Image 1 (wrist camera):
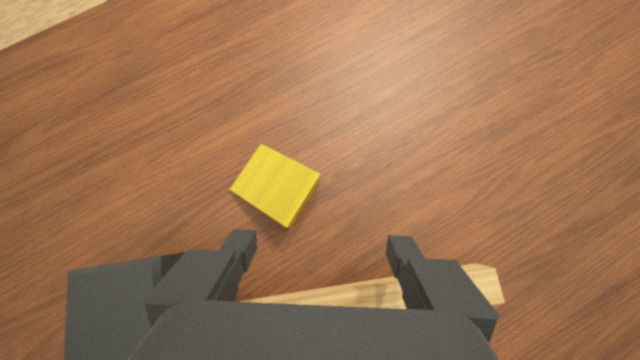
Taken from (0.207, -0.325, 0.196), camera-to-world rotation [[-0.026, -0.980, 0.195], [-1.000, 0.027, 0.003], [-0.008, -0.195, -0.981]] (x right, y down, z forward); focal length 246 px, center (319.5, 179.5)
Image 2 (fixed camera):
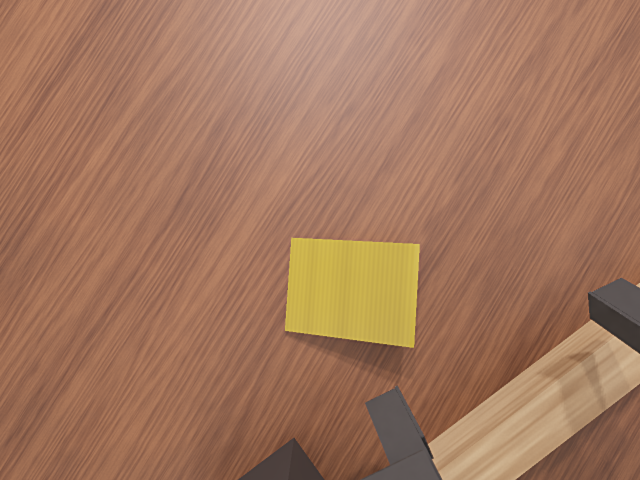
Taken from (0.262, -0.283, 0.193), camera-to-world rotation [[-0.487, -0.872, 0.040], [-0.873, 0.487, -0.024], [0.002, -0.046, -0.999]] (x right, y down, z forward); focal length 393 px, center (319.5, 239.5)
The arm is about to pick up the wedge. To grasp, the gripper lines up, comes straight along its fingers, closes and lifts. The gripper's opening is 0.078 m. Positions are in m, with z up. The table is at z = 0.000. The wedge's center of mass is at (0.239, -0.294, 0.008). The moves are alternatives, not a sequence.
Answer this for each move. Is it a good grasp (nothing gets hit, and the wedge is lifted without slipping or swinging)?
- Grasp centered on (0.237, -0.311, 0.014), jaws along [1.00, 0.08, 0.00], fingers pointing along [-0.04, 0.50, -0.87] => No.
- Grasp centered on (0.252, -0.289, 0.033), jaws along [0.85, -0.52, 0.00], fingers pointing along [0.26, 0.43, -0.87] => No.
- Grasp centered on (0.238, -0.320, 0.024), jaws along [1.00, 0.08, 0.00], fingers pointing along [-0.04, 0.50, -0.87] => No.
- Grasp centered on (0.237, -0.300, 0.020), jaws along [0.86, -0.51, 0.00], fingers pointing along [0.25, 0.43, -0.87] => Yes.
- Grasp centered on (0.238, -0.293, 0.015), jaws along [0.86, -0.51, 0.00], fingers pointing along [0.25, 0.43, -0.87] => Yes.
